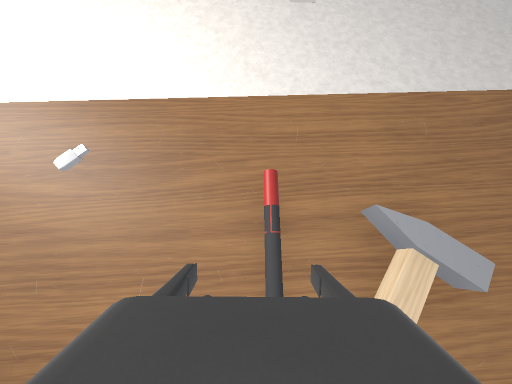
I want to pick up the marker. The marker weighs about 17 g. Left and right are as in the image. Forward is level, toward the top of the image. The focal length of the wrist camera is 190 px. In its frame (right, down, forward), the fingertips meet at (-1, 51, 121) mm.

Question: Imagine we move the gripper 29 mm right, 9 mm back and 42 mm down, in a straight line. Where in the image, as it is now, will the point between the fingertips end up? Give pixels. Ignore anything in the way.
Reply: (288, 281)

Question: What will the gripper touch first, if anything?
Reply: Nothing
